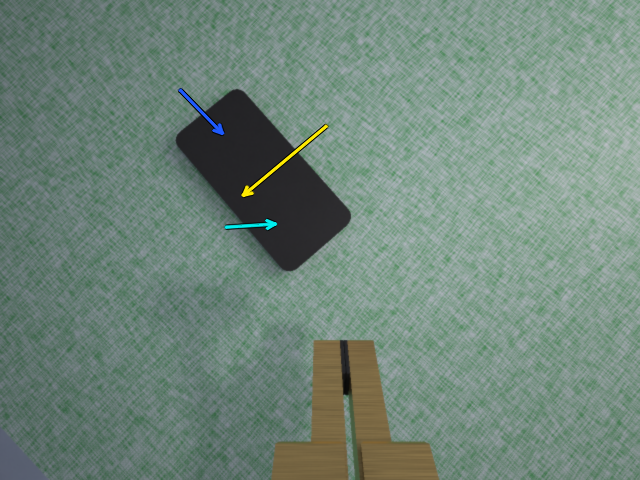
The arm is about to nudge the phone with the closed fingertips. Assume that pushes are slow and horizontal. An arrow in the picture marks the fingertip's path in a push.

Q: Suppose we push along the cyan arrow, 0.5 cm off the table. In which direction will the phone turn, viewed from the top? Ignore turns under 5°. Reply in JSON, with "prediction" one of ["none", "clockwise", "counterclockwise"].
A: {"prediction": "counterclockwise"}
